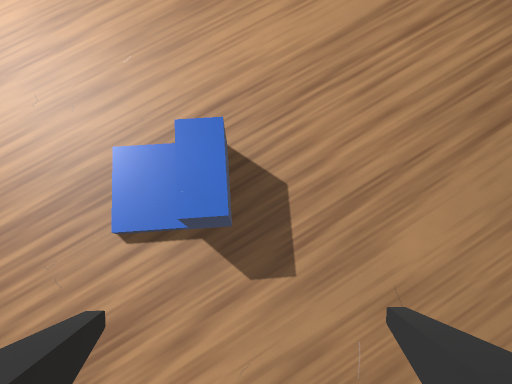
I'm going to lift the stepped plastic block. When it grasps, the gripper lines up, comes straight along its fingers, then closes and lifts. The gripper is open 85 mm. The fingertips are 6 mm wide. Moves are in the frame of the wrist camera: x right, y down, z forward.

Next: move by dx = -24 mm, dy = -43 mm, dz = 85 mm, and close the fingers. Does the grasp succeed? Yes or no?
Yes
